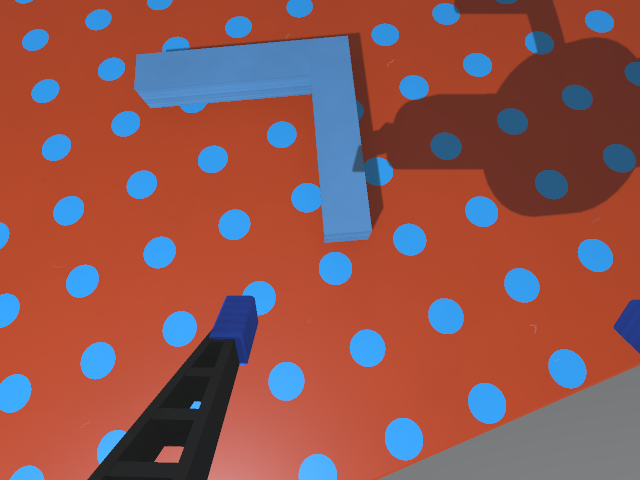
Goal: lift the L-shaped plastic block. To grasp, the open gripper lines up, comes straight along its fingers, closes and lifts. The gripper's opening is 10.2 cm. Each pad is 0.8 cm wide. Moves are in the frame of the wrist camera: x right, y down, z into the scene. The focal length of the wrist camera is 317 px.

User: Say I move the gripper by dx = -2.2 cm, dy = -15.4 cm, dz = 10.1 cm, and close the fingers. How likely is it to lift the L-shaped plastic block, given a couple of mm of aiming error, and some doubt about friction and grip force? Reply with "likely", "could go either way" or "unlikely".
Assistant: unlikely

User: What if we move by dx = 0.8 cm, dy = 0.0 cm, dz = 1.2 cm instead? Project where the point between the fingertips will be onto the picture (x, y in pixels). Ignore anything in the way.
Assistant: (446, 303)

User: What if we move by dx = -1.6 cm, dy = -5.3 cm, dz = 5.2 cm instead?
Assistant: (358, 166)
